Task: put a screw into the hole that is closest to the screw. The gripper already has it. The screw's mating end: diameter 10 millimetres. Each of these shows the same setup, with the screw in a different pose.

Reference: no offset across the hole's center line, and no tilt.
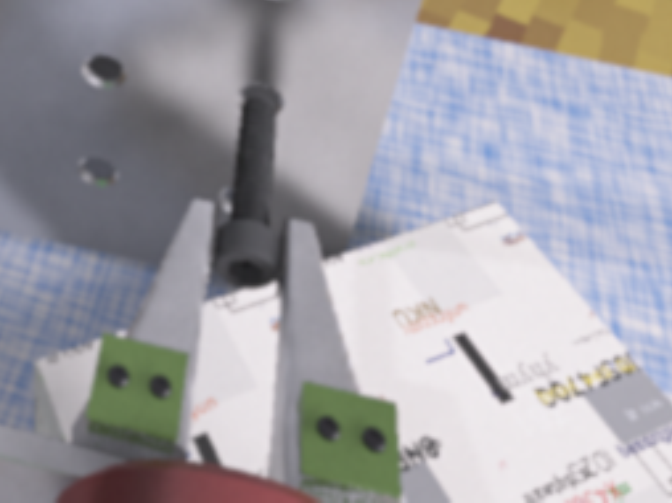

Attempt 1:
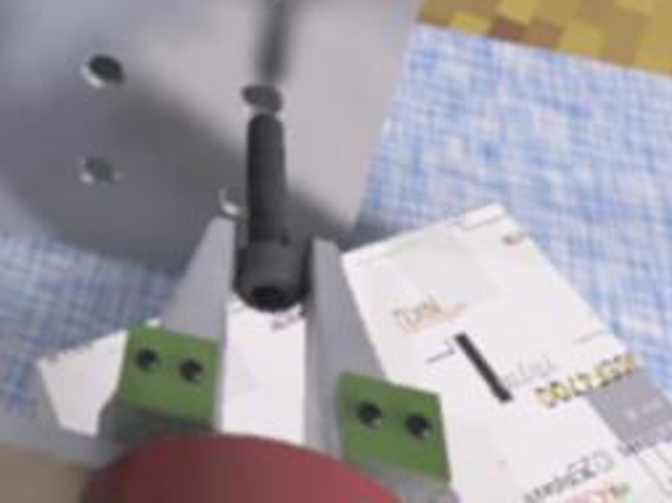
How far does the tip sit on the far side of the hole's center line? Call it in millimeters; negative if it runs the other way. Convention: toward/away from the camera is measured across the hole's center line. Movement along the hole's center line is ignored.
-1.0
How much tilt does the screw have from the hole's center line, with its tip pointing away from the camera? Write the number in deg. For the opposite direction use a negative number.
+1.2
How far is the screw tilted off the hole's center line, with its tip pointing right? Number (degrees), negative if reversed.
-4.1
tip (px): (265, 125)
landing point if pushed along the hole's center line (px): (267, 99)
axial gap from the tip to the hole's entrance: 9.6 mm

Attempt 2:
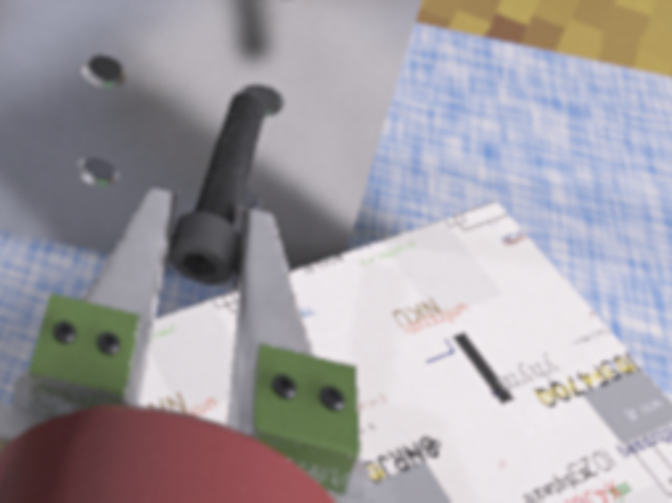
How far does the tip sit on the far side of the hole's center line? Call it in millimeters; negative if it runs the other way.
-8.7
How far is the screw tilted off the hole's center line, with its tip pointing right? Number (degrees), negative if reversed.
+8.4
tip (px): (248, 103)
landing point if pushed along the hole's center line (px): (251, 76)
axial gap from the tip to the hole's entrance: 10.0 mm

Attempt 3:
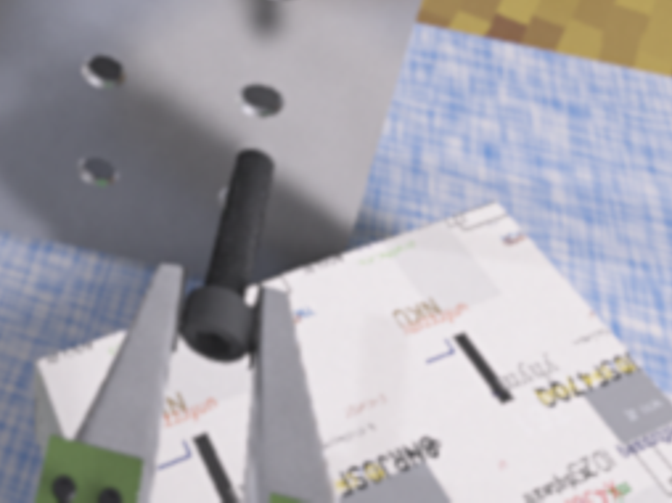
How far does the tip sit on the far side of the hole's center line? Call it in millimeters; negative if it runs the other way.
-4.5
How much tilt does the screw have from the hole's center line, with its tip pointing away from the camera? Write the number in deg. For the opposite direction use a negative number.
0.0
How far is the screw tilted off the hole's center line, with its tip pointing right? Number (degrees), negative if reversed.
+6.5
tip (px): (255, 160)
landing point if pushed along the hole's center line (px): (261, 89)
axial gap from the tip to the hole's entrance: 24.9 mm

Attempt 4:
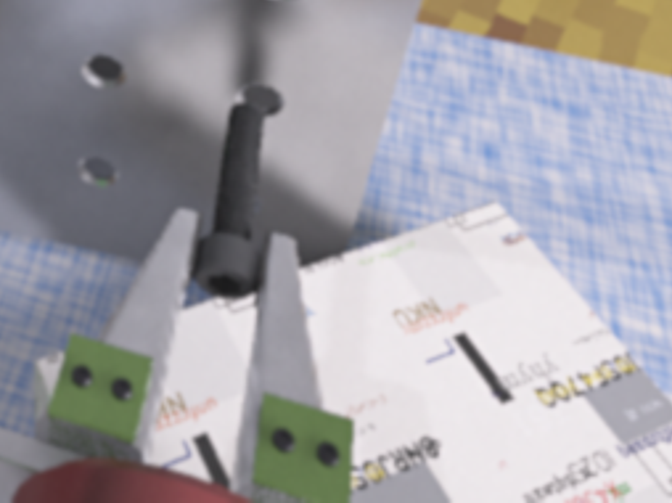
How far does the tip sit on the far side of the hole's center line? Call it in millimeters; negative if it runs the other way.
+1.7
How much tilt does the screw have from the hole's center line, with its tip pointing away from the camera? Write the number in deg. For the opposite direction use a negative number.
-4.4
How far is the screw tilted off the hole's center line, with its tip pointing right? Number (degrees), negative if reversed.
+1.6
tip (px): (246, 112)
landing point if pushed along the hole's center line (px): (247, 103)
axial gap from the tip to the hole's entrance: 3.5 mm
